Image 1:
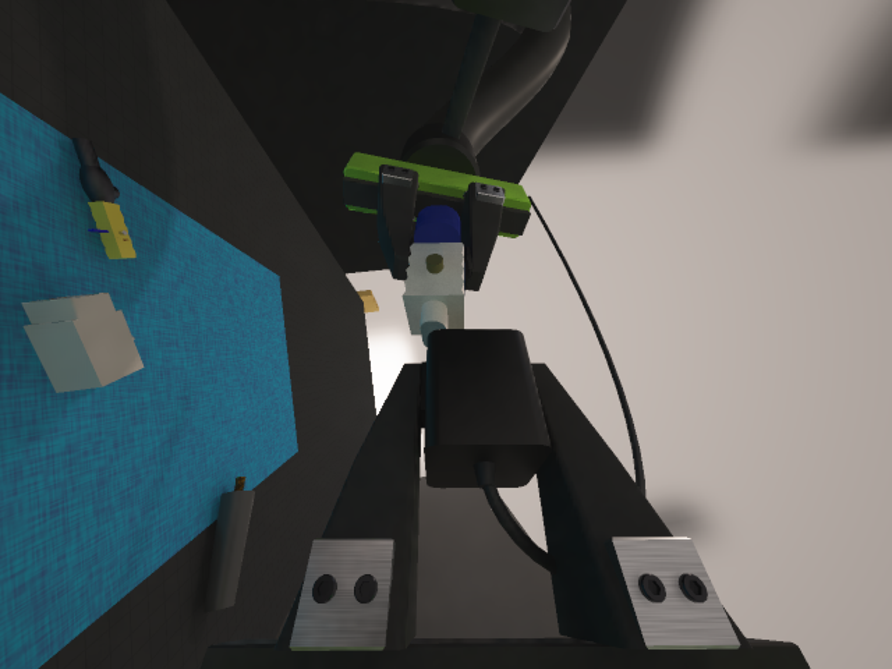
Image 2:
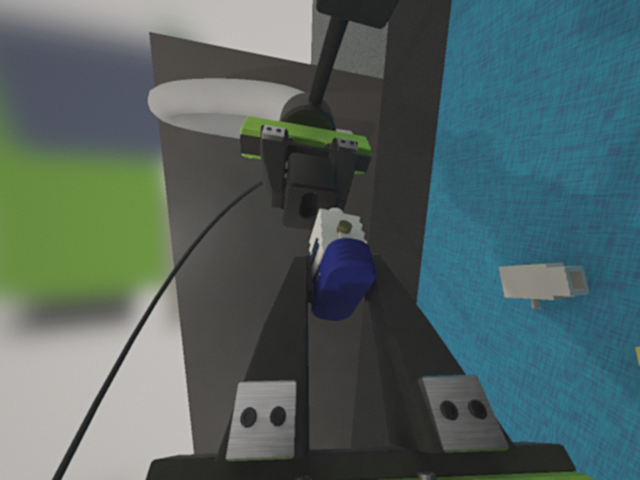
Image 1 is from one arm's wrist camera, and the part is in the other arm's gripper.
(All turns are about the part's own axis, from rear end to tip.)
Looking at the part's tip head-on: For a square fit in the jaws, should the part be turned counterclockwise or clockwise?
clockwise
